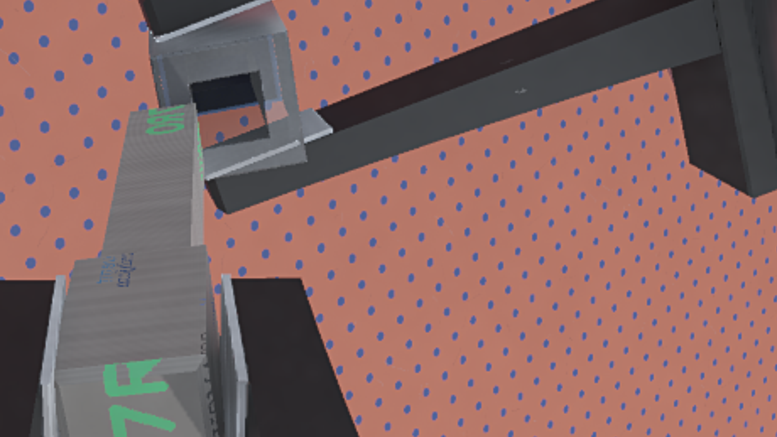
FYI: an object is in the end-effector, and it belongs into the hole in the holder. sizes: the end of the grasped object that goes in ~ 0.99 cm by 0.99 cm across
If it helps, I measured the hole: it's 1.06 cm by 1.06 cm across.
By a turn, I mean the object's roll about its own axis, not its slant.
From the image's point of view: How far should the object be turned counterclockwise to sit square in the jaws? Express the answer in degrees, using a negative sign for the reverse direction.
-8.3
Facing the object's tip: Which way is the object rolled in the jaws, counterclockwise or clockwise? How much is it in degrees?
8.3 degrees clockwise
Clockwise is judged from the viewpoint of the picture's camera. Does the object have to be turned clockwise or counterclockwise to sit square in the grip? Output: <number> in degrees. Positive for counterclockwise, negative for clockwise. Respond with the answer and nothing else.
-8.3
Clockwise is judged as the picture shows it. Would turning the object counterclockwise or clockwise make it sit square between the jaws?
clockwise
